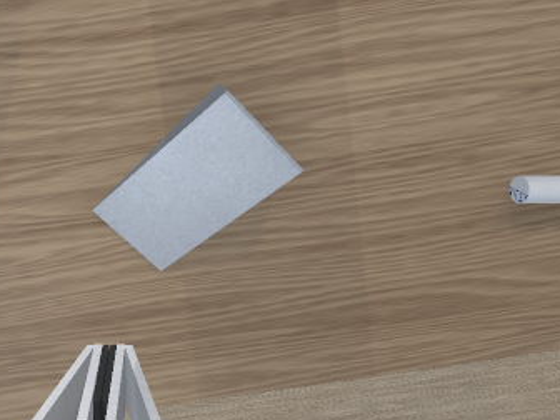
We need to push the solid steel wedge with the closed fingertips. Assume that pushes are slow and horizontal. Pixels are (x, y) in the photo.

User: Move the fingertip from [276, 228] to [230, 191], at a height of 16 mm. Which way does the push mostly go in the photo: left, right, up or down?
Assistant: left

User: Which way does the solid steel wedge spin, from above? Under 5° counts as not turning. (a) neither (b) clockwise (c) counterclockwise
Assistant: a
